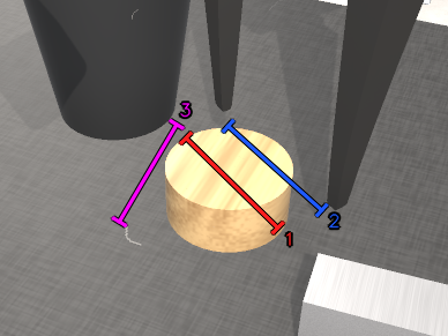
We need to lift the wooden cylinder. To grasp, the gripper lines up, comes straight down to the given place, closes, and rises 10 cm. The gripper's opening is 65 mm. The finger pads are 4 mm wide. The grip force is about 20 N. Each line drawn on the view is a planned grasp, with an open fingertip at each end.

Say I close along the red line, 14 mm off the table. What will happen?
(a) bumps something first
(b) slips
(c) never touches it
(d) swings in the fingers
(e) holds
e
